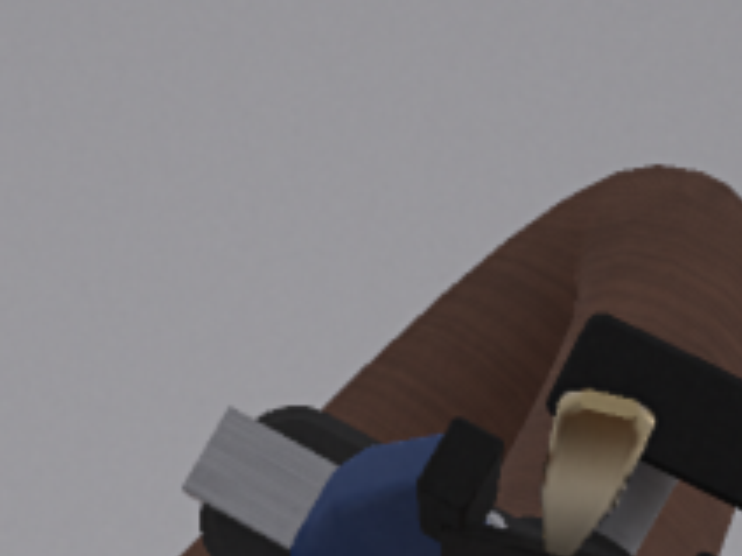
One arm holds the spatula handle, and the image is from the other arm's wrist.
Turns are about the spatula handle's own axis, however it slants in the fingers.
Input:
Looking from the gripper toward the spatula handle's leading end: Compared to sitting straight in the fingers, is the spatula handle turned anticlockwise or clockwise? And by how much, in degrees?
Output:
16 degrees clockwise
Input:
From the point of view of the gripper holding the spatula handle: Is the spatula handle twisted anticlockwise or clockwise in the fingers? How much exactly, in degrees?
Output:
16 degrees clockwise
